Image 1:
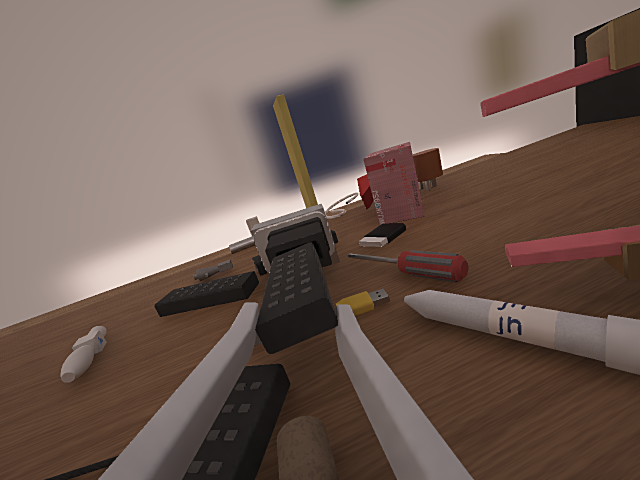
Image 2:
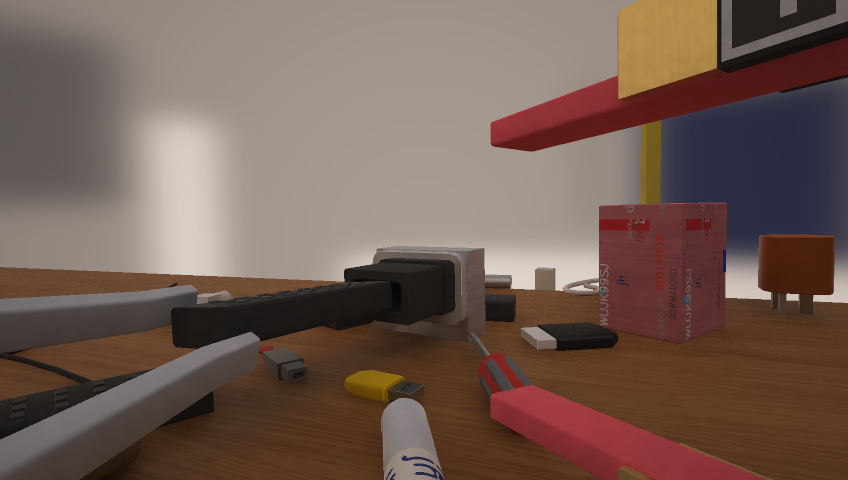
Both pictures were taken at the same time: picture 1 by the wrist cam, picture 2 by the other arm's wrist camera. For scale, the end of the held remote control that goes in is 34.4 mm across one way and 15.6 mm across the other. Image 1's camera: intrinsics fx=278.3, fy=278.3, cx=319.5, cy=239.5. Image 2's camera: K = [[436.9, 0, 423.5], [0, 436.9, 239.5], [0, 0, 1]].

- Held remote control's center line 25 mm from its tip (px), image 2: (338, 300)
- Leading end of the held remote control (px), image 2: (367, 295)
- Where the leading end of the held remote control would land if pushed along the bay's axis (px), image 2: (371, 294)
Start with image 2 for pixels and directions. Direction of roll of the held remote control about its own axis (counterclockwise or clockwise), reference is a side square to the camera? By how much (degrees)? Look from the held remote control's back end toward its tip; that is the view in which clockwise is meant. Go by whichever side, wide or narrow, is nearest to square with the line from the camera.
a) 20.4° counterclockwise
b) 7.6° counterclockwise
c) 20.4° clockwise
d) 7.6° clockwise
d
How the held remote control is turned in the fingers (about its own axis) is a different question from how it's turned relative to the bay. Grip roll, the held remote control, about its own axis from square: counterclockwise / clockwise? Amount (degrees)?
25.7° counterclockwise
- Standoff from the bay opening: 3.8 mm
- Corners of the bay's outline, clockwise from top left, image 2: (351, 279), (399, 283), (400, 312), (352, 306)
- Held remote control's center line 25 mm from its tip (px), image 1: (296, 268)
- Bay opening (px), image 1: (299, 257)
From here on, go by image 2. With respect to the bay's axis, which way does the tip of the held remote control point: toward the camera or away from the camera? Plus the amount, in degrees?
2.7° away
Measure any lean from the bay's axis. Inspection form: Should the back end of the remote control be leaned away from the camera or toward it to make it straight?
The back end should be leaned 2.7° away from the camera.
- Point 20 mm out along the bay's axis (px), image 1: (299, 266)
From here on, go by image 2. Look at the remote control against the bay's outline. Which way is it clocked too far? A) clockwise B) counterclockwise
B
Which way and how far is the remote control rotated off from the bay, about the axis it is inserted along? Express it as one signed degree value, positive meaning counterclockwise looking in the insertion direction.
+5.4°
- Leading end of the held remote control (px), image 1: (295, 258)
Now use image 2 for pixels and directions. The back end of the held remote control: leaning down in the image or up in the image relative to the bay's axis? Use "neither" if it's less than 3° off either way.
neither
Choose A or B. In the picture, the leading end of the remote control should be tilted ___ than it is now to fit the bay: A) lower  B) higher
B
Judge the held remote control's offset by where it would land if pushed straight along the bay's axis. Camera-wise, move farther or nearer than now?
Nearer
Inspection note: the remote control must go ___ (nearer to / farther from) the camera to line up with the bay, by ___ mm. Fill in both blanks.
Nearer to, 2.2 mm
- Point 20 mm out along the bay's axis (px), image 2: (351, 301)
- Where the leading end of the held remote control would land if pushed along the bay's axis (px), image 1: (295, 257)
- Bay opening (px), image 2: (375, 295)
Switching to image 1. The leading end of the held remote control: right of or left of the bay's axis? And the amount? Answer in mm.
2.7 mm left
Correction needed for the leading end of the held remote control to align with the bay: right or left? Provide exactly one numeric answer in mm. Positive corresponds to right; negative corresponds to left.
2.7
